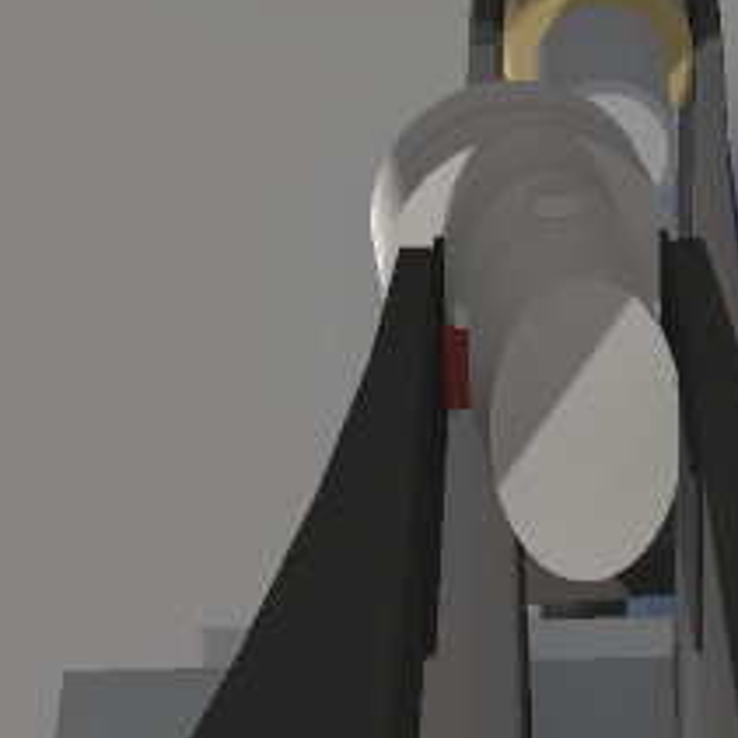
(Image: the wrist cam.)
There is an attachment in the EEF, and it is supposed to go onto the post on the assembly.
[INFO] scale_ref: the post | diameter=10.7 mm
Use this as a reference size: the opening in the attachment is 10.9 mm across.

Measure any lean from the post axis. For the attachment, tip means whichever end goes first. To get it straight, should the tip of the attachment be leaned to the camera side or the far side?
Lean it 3° to the camera side.
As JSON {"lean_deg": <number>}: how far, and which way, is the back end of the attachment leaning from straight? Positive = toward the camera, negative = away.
{"lean_deg": 3}
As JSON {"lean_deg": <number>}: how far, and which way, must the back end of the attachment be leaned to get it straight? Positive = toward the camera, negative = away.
{"lean_deg": -3}
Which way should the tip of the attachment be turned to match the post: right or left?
Right
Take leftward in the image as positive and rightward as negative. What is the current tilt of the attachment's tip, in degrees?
7°
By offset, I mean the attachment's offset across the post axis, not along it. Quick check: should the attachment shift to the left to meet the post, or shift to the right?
It should shift to the right.
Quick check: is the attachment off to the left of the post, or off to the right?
It's off to the left.
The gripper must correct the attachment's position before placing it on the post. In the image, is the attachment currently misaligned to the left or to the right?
To the left
